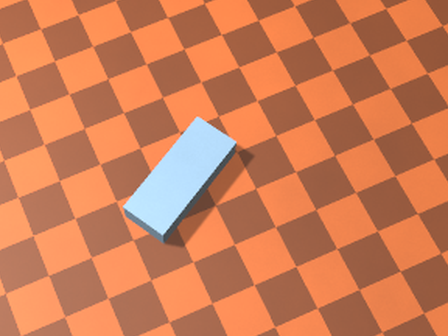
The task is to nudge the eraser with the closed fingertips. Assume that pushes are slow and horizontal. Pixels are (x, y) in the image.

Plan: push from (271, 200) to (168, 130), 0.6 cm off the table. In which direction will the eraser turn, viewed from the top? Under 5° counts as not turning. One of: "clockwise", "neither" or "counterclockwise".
counterclockwise
